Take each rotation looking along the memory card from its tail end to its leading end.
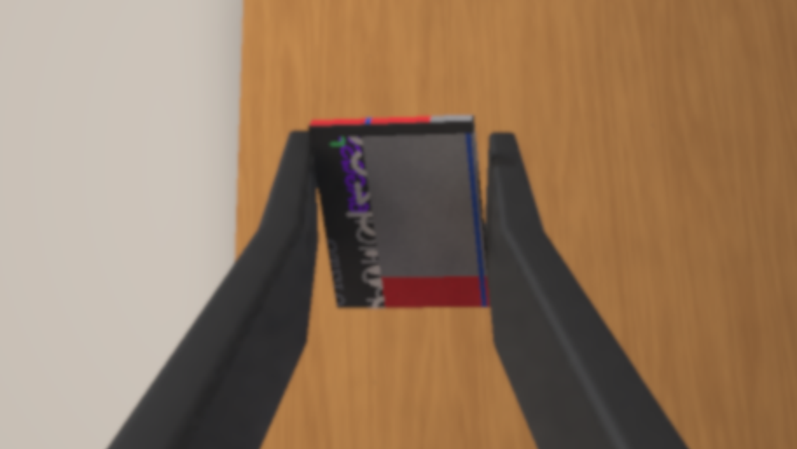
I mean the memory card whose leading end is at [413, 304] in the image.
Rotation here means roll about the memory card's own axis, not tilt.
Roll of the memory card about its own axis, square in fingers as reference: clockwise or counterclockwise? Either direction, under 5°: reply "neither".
Clockwise
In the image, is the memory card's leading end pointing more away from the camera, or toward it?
Away
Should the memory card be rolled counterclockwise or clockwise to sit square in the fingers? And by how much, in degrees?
9° counterclockwise
